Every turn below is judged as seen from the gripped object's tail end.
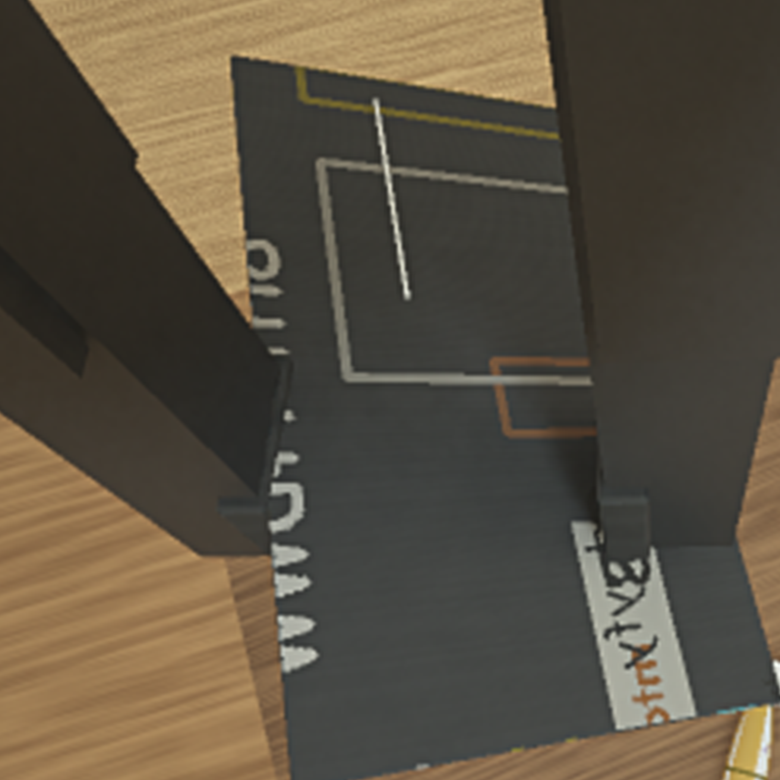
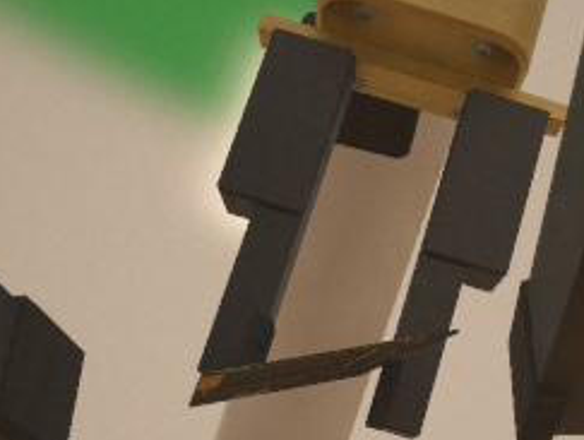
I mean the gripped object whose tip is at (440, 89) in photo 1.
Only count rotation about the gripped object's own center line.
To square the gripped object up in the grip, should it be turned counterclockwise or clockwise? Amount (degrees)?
Counterclockwise, 28.7 deg
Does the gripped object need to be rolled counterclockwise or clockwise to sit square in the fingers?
Counterclockwise
